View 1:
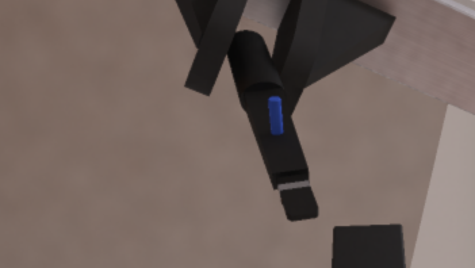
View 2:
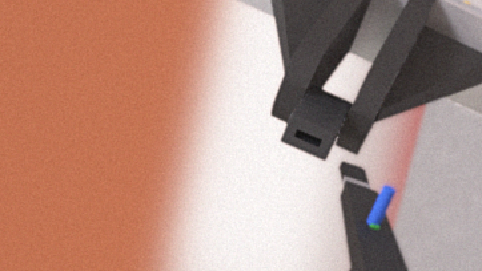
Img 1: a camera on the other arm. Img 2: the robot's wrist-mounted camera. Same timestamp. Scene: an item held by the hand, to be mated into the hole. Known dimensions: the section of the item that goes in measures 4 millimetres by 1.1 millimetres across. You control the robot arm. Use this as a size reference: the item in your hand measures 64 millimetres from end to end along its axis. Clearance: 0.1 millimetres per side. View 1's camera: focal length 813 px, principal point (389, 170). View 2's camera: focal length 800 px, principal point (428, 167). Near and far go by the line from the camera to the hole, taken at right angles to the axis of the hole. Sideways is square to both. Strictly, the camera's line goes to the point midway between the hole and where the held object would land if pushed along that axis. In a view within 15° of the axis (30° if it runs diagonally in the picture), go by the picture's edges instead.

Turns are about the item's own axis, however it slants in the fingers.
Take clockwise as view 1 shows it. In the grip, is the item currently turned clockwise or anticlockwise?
Anticlockwise
